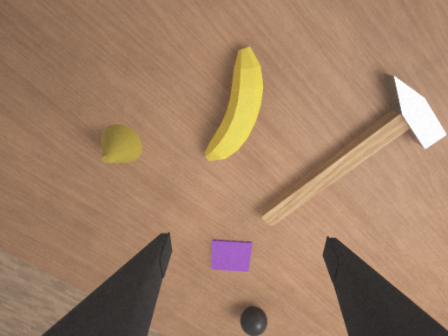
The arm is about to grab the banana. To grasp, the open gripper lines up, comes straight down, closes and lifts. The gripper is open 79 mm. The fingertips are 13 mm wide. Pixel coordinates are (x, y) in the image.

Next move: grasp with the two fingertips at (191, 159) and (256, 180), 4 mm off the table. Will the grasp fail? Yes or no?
Yes
